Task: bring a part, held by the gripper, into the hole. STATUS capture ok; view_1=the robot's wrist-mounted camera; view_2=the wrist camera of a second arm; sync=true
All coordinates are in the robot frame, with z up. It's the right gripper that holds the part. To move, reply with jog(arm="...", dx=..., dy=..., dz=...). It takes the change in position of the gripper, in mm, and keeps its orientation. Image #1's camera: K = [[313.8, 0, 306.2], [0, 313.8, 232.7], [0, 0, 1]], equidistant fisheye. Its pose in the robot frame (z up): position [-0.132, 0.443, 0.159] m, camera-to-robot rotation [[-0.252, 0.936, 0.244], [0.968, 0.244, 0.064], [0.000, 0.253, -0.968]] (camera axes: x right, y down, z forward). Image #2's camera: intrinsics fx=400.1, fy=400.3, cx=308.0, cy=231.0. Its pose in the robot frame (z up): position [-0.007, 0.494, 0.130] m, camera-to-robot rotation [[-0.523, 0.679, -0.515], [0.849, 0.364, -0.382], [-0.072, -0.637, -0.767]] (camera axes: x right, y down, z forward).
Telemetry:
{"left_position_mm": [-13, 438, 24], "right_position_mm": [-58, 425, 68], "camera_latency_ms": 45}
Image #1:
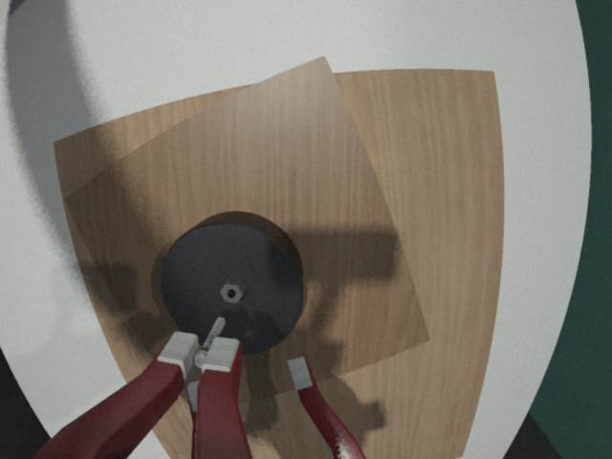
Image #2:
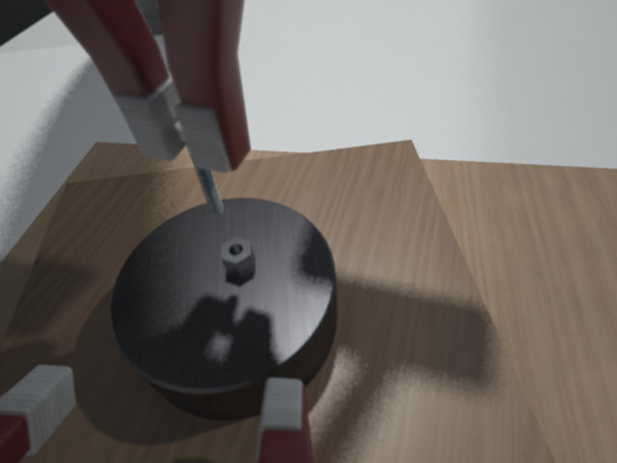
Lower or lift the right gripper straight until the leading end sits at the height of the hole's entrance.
jog(arm="right", dx=0, dy=0, dz=-22)
